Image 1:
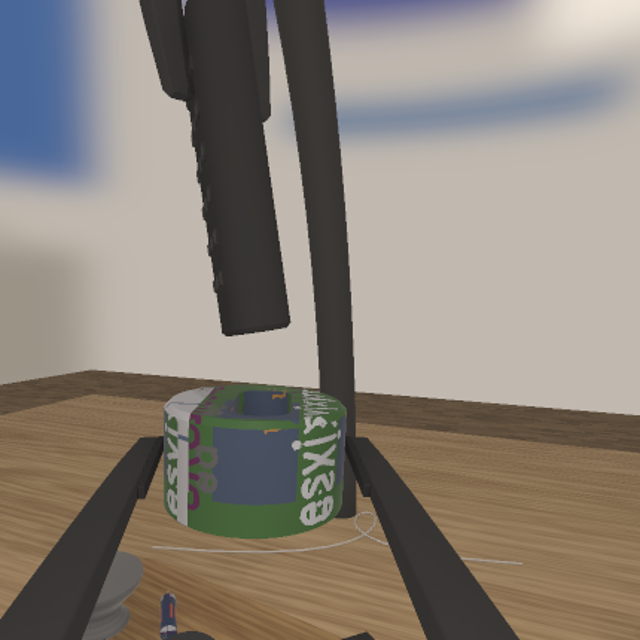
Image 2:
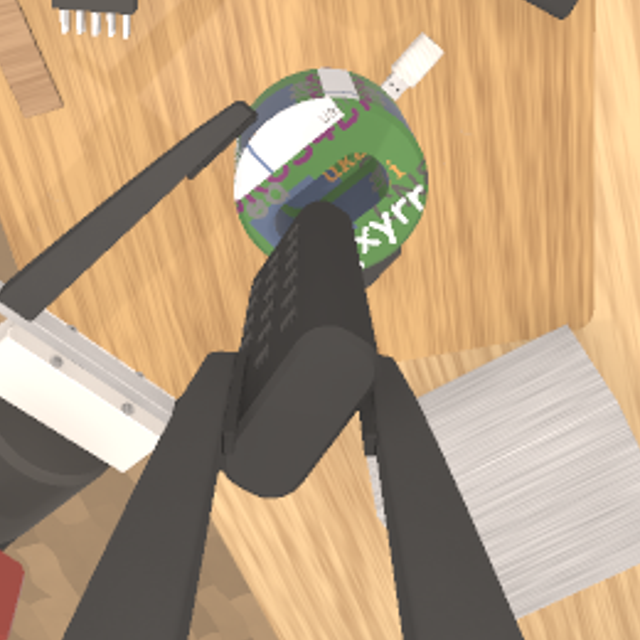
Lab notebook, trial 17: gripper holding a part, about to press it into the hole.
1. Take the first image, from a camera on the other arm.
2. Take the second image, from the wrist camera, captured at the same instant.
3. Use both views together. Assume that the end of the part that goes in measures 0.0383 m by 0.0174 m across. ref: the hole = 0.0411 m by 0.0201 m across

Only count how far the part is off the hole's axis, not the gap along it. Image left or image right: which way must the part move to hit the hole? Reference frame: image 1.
Image right
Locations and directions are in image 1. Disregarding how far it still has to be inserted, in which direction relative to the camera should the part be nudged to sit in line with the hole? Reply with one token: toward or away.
away
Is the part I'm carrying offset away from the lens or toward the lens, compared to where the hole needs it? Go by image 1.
It's offset toward the lens.
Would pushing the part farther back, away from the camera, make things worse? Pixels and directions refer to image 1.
No
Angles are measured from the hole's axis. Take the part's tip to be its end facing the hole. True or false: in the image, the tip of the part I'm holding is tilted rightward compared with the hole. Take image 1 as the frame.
True
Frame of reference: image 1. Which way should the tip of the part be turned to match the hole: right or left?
Left
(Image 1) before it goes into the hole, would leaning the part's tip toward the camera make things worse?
yes
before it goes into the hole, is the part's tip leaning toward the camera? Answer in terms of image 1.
yes
